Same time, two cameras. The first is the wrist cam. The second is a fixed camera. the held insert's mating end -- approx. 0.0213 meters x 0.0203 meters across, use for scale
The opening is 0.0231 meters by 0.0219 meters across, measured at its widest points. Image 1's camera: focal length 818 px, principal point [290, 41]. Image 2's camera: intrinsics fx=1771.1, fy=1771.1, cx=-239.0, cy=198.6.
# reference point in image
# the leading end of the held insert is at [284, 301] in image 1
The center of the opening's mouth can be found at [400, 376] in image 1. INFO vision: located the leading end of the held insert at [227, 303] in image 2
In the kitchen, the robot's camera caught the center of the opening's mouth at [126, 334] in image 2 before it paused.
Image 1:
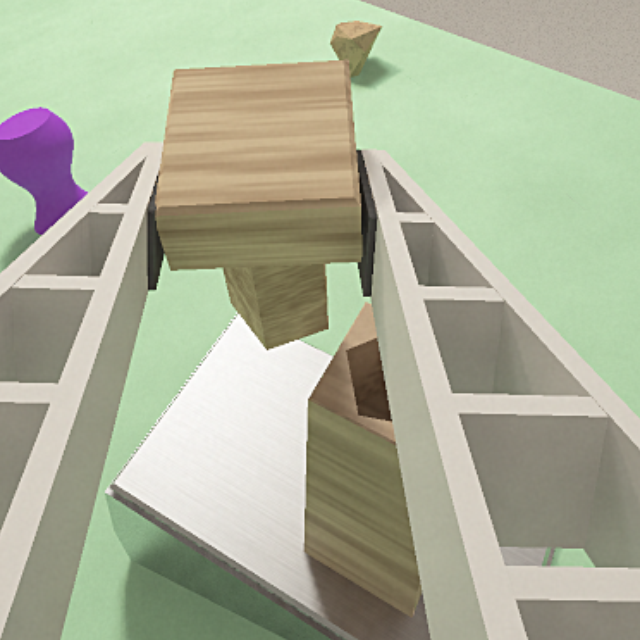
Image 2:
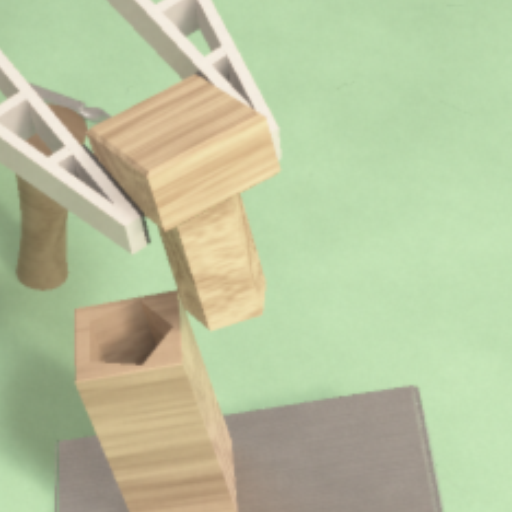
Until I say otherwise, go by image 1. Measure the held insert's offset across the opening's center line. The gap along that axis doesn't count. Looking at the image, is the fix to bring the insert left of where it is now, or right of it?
The fix is to bring it right.
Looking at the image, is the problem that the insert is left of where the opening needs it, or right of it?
It's left of it.
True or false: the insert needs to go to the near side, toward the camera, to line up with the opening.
True
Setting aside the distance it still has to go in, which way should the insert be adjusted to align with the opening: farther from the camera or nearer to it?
Nearer
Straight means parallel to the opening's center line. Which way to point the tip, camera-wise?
Toward the camera.
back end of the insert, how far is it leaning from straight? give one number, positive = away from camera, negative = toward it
-8.9°
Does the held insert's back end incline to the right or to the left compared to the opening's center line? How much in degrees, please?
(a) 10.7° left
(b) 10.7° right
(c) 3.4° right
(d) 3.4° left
d
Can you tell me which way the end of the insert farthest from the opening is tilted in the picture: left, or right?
Left
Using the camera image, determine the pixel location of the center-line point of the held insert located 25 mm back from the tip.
[273, 232]
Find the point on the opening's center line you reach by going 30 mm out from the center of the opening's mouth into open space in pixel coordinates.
[413, 276]
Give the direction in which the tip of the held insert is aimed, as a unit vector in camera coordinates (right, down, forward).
[0.07, 0.73, 0.68]
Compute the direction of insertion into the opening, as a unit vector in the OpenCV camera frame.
[0.00, 0.83, 0.56]
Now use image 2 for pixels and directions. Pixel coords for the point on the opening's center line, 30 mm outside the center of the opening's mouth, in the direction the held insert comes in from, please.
[95, 254]
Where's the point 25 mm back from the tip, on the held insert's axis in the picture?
[203, 222]
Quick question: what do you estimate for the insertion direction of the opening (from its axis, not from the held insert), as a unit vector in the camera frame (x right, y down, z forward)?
[0.38, 0.71, 0.59]
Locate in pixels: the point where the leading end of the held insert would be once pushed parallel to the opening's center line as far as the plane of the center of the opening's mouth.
[232, 317]
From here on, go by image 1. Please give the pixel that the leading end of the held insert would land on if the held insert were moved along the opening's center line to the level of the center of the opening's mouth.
[284, 317]
